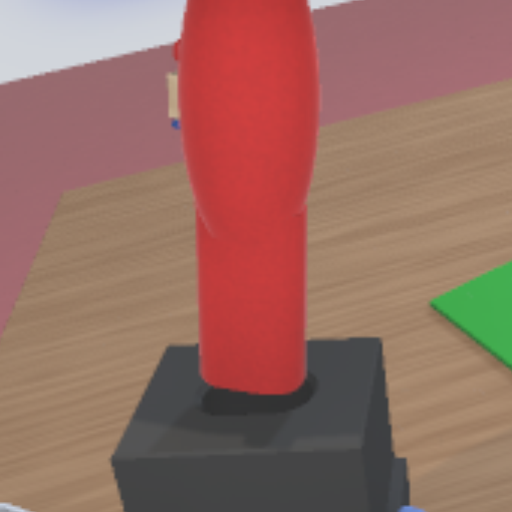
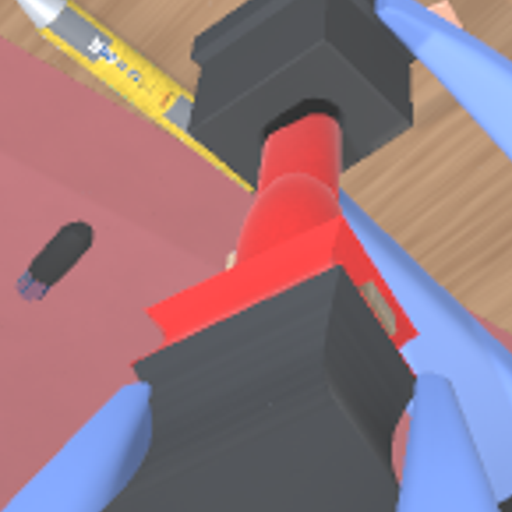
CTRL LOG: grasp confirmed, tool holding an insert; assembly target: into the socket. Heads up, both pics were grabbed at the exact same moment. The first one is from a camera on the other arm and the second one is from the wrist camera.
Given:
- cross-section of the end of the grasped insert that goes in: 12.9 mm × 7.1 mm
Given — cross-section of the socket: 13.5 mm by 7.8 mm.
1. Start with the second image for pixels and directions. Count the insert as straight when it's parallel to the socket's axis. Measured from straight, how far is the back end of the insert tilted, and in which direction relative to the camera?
9°, toward the camera

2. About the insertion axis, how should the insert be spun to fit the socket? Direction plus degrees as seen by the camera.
CCW 12°

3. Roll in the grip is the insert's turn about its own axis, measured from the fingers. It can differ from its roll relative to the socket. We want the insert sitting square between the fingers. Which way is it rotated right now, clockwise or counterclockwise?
Right now it's rotated counterclockwise, by 23°.

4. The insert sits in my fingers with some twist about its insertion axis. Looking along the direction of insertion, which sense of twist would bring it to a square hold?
Clockwise

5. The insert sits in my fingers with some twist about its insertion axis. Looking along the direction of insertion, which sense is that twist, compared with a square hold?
Counterclockwise
